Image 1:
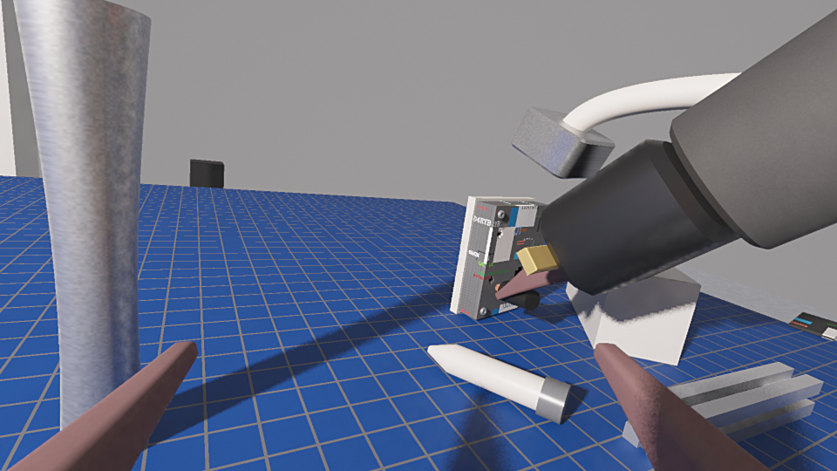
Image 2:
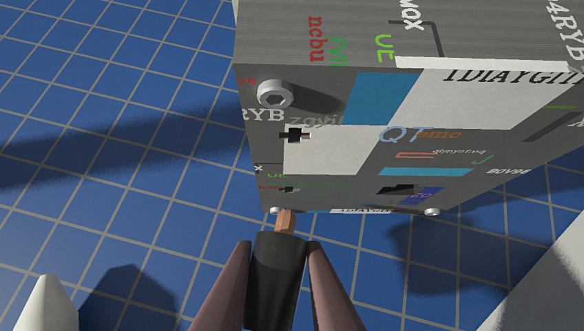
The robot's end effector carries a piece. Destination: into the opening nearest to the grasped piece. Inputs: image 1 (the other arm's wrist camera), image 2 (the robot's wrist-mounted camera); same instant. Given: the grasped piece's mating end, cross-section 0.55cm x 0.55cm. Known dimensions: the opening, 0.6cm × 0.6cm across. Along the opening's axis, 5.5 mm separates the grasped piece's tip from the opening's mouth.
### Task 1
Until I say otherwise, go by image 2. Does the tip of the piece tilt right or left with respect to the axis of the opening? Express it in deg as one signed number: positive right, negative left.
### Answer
11

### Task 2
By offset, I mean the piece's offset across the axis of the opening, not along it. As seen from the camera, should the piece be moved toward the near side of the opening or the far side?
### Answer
near

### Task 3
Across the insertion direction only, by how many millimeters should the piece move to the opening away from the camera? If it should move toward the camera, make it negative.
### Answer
-3.1 mm

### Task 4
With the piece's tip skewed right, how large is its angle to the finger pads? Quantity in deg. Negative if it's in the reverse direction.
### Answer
11

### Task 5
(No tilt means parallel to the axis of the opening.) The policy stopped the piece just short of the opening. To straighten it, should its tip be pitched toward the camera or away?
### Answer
Its tip should be pitched toward the camera.

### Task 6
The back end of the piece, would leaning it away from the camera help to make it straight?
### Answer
Yes

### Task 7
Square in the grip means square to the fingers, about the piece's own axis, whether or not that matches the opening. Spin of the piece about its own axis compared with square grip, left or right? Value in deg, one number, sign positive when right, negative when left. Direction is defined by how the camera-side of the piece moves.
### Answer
1
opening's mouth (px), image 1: [491, 280]
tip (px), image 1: [497, 287]
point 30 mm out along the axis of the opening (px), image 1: [529, 296]
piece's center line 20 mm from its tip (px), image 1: [518, 295]
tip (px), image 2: [288, 211]
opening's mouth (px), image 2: [289, 189]
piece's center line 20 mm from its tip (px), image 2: [273, 282]
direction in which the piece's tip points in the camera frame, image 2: [0.19, -0.85, 0.49]
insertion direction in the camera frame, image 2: [0.00, -0.92, 0.39]
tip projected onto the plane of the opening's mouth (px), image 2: [288, 193]
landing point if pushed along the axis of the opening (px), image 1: [490, 284]
